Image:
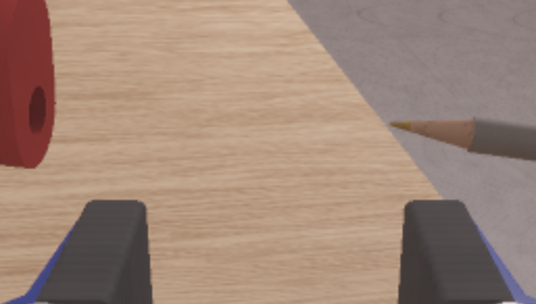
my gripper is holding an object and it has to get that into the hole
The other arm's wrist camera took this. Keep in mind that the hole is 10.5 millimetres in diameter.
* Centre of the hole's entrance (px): (37, 111)
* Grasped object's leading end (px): (389, 123)
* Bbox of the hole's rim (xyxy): [28, 85, 45, 136]
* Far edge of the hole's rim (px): (45, 111)
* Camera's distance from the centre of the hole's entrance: 18.5 cm
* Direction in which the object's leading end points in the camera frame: [-0.99, -0.14, 0.02]
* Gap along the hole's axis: 73 mm
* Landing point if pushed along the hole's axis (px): (45, 88)
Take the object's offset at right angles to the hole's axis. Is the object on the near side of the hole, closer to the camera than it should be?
No
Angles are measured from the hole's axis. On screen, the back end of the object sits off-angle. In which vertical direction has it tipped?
Down
